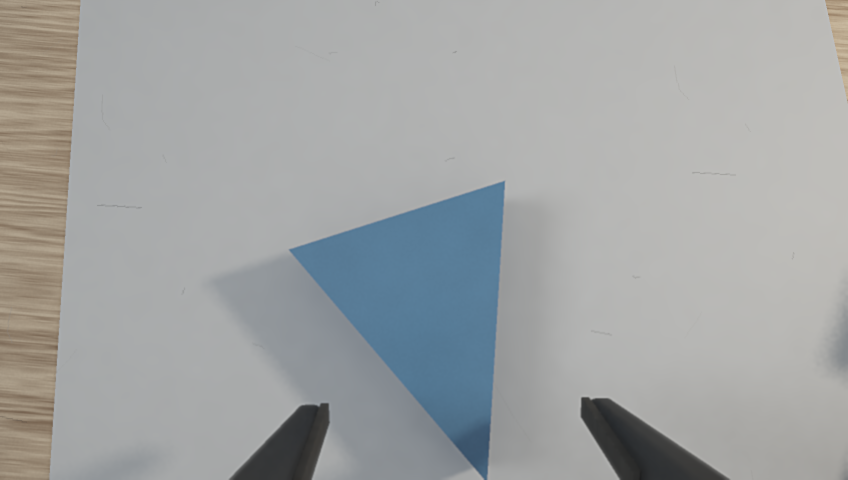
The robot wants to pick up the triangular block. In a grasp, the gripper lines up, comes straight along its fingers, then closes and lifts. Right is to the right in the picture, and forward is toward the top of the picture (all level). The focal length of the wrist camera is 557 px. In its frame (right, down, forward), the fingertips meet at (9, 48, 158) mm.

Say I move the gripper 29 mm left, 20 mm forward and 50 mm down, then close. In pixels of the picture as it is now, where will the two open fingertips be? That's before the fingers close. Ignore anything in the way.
(274, 341) and (462, 337)

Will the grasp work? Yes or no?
No
